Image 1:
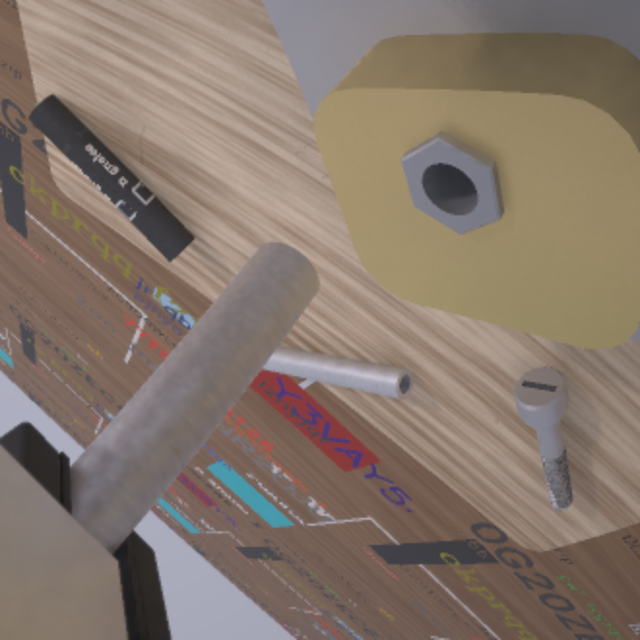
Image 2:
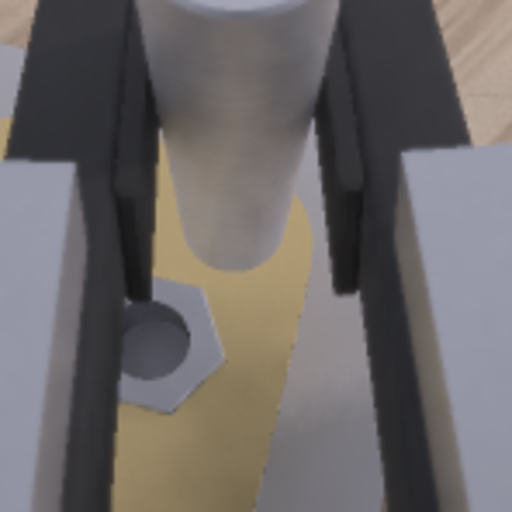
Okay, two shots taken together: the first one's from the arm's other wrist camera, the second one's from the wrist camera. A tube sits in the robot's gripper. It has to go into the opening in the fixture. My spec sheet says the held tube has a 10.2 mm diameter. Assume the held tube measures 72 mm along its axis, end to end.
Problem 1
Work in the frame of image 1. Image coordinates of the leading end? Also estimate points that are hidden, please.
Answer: (287, 271)

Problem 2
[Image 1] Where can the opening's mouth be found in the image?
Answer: (449, 189)

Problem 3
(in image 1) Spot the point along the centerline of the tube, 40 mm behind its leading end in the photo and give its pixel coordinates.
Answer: (101, 498)

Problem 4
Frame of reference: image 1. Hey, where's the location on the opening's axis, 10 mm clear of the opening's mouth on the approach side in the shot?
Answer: (425, 227)

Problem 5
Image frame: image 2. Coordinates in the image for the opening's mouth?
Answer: (147, 340)

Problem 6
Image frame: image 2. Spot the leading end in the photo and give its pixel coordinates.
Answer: (233, 223)

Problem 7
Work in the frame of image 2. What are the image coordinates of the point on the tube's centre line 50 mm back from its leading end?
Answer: (236, 68)

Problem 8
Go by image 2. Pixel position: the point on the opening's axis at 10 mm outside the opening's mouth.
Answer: (140, 325)

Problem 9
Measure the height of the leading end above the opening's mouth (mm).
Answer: 33 mm

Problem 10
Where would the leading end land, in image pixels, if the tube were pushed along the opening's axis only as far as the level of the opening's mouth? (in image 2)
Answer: (237, 294)

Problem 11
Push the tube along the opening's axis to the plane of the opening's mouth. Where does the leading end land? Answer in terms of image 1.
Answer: (392, 138)

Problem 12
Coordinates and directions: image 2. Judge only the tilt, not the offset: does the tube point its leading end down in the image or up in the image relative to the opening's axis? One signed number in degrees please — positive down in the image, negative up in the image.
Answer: -5.4

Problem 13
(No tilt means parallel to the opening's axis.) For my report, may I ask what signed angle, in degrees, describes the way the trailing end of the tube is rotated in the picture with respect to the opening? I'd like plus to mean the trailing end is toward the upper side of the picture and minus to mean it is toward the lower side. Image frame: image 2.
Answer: -5.4°

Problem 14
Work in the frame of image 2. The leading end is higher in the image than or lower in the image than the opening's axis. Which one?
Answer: Higher

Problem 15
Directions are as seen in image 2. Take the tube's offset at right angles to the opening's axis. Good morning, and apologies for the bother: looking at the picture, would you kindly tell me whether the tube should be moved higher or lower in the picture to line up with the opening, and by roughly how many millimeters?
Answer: Lower, by 6 mm

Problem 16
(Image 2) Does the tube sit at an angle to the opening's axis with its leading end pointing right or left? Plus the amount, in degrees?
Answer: Left, 0.9°

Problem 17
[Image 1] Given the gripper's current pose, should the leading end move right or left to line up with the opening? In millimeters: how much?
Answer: Right, 12 mm

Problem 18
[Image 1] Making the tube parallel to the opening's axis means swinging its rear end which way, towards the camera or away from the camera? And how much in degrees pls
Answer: Away, 4.9°

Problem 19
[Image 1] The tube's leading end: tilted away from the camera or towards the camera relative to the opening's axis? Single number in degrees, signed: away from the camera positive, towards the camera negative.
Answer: 4.9
